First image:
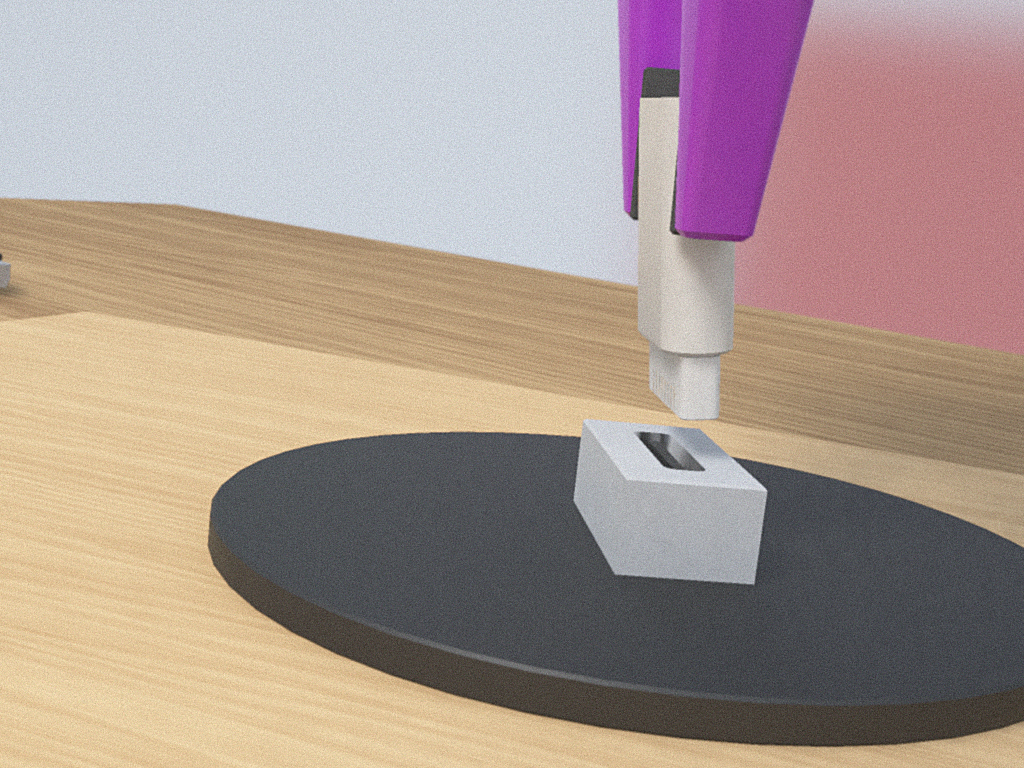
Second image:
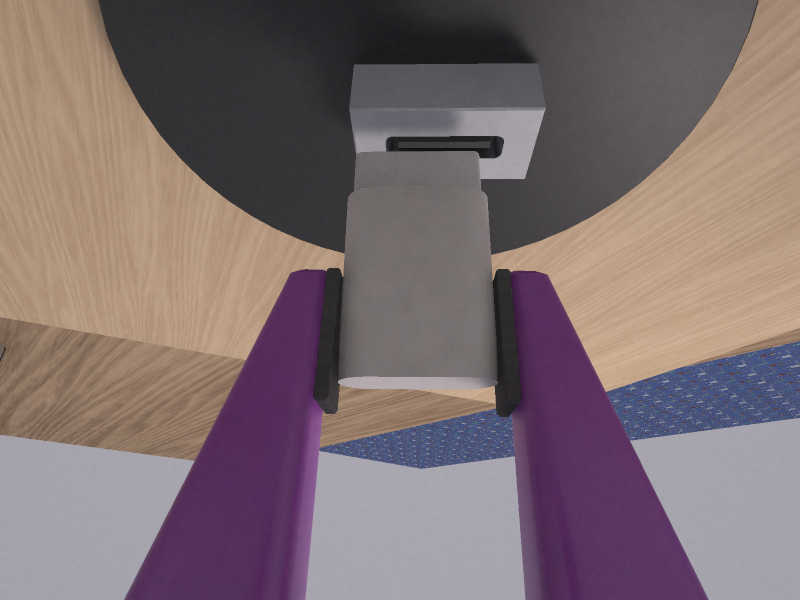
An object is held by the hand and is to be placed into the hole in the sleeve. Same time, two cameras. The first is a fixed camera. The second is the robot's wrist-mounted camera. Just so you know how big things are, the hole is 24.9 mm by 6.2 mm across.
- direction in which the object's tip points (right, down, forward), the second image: [0.01, -0.93, 0.35]
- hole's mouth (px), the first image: [667, 450]
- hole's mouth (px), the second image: [444, 147]
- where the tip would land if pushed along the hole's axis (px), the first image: [677, 443]
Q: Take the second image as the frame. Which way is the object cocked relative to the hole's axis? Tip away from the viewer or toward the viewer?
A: toward
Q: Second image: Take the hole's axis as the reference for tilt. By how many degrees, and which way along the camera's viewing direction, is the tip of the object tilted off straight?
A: 6.9° toward the camera
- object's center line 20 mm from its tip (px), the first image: [684, 271]
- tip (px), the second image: [417, 160]
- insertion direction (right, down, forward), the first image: [-0.11, 0.98, 0.17]
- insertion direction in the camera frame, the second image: [0.02, -0.89, 0.46]
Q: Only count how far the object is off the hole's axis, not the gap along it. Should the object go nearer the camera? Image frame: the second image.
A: No
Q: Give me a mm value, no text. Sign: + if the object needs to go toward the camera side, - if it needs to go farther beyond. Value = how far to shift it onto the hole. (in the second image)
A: -2.9
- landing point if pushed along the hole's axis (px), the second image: [417, 137]
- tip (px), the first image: [682, 403]
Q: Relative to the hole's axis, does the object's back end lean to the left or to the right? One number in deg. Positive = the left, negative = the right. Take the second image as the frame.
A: -0.3
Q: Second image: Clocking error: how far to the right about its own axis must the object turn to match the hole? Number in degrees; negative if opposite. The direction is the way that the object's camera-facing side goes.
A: 0.0
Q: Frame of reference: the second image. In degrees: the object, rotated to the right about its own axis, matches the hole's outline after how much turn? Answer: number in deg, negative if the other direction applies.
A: 0.0
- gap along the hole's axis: 6.3 mm
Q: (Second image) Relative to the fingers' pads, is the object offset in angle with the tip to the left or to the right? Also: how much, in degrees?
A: left, 0.6°
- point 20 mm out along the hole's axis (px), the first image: [685, 316]
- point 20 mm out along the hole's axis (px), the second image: [445, 223]
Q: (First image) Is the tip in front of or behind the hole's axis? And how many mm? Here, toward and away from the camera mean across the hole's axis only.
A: behind, 6.1 mm
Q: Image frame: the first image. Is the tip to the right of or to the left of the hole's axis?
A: right
